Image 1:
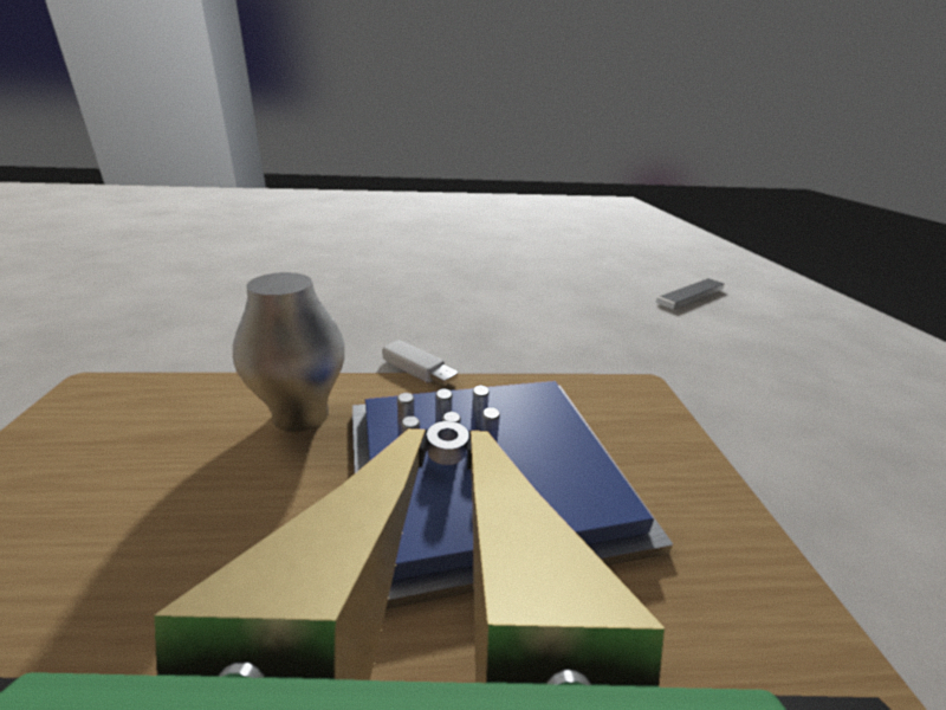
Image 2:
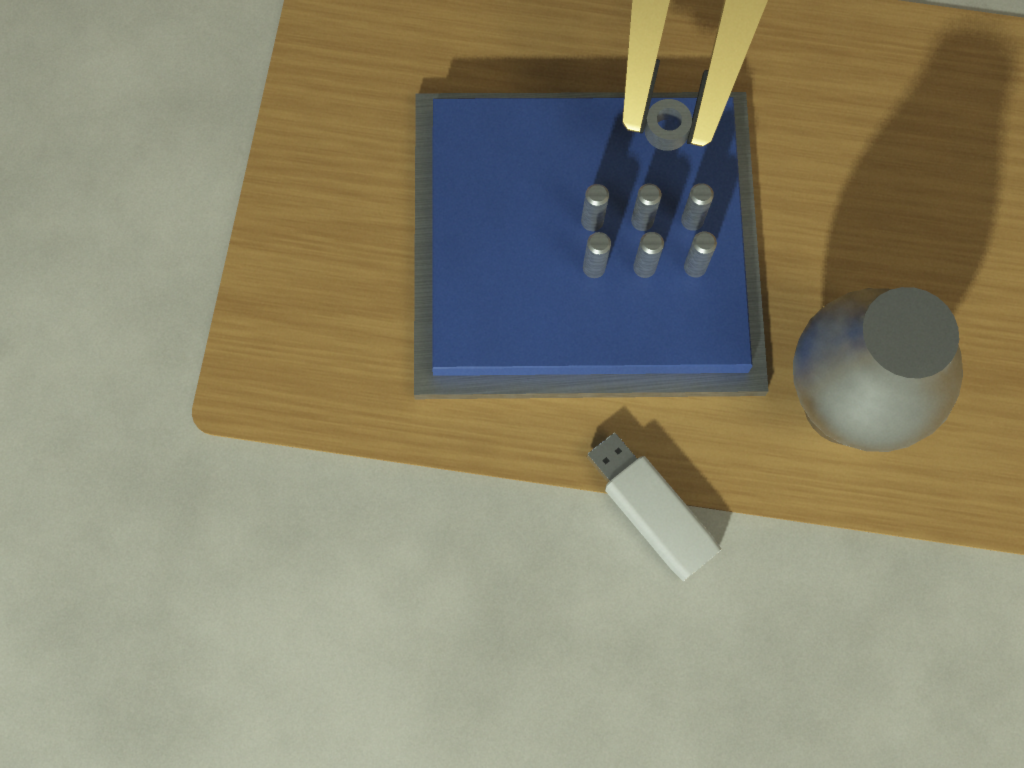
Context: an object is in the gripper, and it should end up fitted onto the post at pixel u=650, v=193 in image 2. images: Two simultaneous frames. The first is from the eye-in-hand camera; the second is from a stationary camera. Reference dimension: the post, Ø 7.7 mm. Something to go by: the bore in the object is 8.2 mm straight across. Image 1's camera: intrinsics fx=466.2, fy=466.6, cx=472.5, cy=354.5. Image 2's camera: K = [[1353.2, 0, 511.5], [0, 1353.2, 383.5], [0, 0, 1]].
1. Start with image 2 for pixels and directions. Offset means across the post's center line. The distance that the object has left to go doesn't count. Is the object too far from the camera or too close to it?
Too far from the camera, by 22.7 mm.

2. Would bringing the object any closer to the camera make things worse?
No

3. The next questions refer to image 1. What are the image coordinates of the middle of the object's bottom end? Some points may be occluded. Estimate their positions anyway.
x=446, y=451

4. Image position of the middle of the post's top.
x=451, y=416

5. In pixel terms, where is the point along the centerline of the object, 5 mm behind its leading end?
x=447, y=441

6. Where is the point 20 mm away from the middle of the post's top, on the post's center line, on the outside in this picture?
x=453, y=376

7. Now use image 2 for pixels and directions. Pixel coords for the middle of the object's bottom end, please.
x=666, y=131

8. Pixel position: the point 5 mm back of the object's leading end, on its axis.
x=668, y=123

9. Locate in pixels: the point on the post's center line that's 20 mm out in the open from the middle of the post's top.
x=657, y=165

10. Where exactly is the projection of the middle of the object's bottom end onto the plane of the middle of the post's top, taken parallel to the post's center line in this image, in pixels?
x=666, y=132

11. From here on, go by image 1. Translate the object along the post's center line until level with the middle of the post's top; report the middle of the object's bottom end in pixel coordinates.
x=446, y=453
